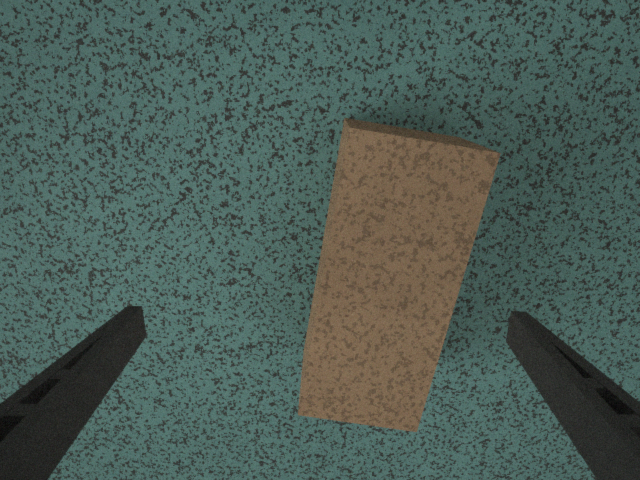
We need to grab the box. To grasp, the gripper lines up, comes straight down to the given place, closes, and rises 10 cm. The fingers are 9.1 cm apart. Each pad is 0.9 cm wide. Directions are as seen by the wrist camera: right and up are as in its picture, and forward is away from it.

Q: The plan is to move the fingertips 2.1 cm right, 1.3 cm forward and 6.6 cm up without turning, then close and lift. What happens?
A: The fingers miss it, and close on air.
